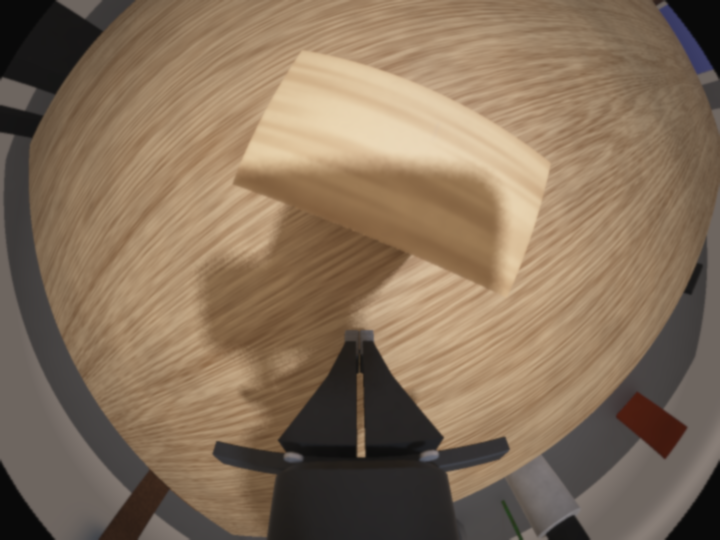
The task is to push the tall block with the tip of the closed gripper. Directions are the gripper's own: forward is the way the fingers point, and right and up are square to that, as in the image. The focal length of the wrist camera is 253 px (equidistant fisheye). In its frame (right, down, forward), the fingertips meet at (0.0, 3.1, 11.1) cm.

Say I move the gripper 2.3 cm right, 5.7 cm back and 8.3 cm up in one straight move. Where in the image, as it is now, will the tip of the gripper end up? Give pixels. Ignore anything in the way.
(551, 147)

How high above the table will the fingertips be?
9.2 cm

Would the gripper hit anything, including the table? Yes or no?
Yes

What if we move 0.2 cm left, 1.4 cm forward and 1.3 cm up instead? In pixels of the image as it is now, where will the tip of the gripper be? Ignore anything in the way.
(355, 297)
